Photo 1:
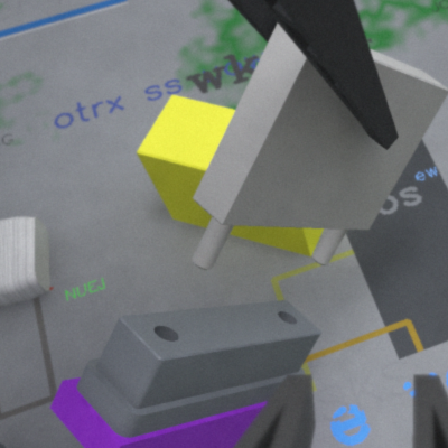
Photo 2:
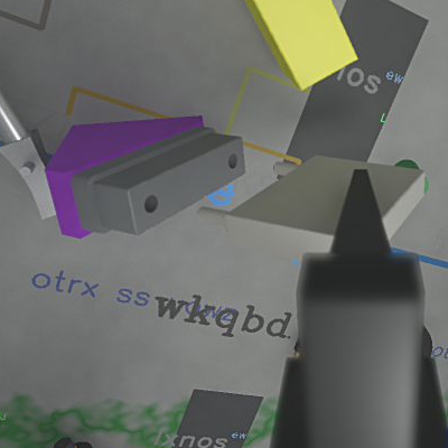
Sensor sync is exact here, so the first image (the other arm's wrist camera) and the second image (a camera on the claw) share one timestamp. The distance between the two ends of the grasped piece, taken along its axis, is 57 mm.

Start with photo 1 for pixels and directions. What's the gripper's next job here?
It's lined up and straight, so guide it straight in.
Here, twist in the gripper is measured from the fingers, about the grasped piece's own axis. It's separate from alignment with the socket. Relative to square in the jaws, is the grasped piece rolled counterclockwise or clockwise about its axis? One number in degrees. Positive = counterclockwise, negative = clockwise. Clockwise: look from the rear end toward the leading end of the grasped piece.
0
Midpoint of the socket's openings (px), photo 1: [232, 324]
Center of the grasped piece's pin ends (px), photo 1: [266, 263]
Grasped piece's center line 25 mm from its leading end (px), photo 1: [312, 177]
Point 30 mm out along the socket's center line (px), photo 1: [285, 227]
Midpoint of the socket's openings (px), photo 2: [196, 180]
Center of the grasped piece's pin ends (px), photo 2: [242, 188]
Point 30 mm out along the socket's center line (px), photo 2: [268, 193]
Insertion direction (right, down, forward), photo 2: [-0.92, -0.16, 0.35]
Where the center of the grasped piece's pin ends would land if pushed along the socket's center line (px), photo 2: [196, 180]
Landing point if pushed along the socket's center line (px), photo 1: [232, 324]
